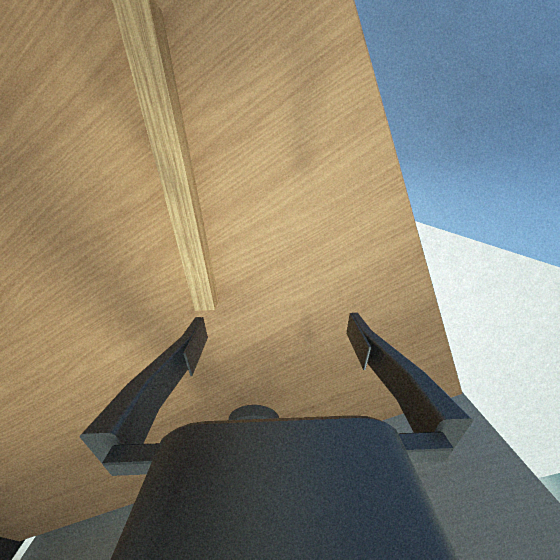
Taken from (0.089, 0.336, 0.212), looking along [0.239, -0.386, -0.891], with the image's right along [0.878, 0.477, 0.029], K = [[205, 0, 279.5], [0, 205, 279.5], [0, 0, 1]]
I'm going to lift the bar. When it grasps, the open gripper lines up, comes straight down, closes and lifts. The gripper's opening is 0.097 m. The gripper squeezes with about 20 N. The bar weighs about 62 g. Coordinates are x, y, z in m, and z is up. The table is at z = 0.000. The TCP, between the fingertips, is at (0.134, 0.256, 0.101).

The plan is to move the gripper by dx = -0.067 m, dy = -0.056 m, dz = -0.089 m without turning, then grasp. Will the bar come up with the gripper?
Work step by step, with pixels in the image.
Open fingertips: (153, 287) and (242, 285)
Their height above the table: 0.013 m
Way in: clear.
The fingers overlap it by 0.007 m from their tips.
Width at the pads: 0.021 m
Once gripped, the pads press on it head-on.
Weight: about 62 g
Center of mass: (182, 197), 0.092 m horizontally from the middle of where it's gripped
The pads can hold that.
Answer: Yes

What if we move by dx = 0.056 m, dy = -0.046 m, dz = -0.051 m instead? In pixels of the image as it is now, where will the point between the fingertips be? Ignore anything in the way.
(303, 343)

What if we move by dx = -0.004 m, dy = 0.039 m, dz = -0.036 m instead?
(295, 256)
